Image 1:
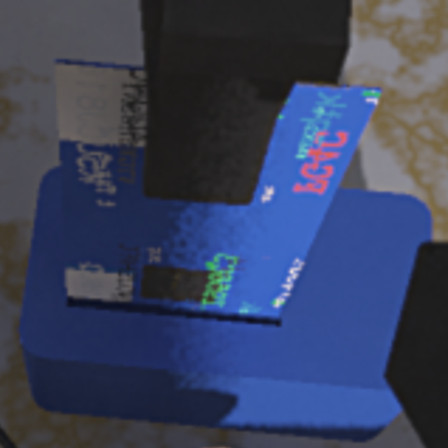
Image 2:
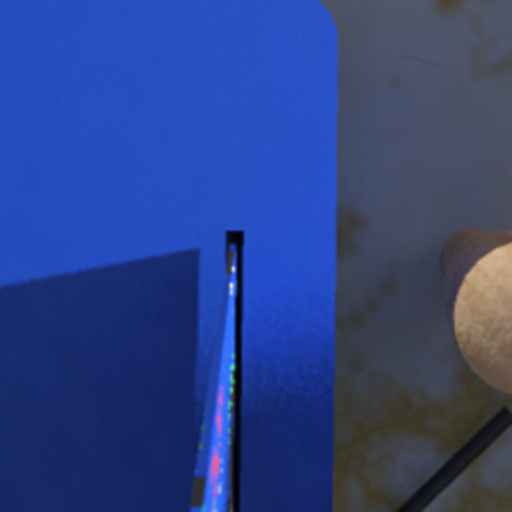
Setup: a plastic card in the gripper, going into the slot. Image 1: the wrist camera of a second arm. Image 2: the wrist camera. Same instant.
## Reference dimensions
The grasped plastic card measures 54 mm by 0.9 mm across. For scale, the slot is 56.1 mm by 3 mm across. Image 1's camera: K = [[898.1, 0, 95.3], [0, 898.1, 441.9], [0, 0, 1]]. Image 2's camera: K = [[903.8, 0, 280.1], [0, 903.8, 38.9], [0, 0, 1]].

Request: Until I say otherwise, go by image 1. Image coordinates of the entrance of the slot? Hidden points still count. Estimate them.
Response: (174, 311)
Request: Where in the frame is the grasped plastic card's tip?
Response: (172, 304)
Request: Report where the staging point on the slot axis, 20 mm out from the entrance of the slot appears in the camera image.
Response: (180, 274)
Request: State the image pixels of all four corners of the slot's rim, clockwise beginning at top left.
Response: (67, 296), (282, 316), (281, 326), (66, 306)
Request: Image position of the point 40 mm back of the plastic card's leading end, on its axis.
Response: (188, 222)
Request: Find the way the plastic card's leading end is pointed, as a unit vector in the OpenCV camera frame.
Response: [-0.01, 0.29, 0.96]
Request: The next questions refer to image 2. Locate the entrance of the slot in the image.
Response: (232, 404)
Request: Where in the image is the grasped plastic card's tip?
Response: (230, 416)
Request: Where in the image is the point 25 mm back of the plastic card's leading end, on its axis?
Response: (224, 490)
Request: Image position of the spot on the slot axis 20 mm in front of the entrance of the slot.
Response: (227, 459)
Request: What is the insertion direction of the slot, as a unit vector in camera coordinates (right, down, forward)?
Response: [-0.02, 0.02, 1.00]
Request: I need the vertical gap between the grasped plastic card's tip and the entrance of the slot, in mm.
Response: 3.2 mm
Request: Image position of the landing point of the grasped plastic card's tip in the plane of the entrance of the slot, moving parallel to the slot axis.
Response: (231, 408)
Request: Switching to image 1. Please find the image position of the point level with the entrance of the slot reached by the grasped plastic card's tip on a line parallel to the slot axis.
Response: (171, 310)
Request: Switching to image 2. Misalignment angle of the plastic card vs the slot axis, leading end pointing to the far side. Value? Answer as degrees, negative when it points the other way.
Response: 1
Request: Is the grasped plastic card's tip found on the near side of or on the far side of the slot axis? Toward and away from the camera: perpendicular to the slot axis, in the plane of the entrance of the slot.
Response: Far side
